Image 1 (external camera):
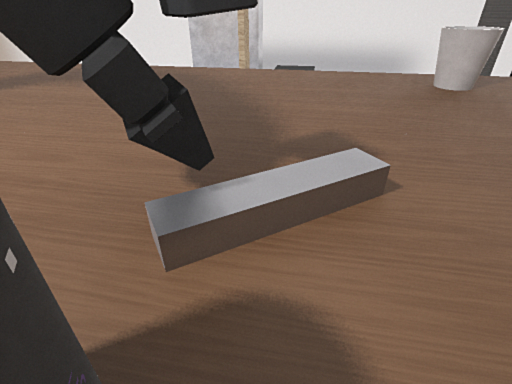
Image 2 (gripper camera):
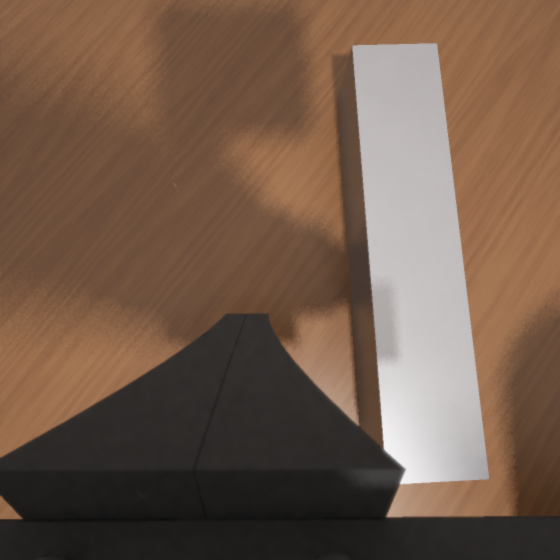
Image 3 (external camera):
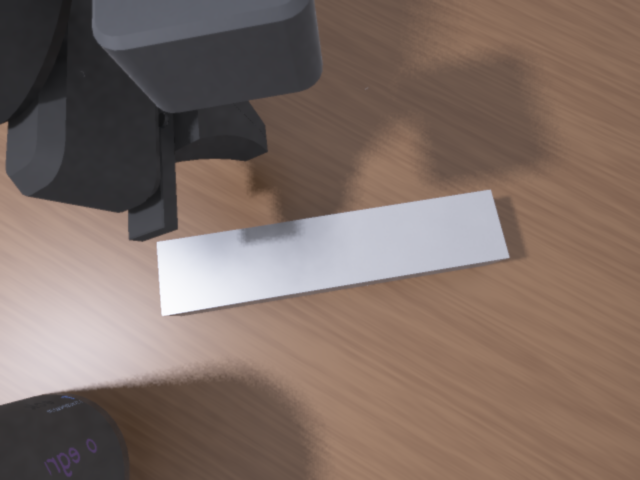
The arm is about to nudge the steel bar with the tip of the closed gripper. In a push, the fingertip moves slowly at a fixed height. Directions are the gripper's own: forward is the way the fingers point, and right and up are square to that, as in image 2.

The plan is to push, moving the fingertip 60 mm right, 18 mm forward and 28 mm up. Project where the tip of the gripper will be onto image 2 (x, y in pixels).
(413, 236)

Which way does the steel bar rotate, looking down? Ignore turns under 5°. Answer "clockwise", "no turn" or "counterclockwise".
no turn

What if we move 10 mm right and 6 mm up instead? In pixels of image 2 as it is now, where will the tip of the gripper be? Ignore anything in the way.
(276, 314)

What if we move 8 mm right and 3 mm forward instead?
(270, 324)
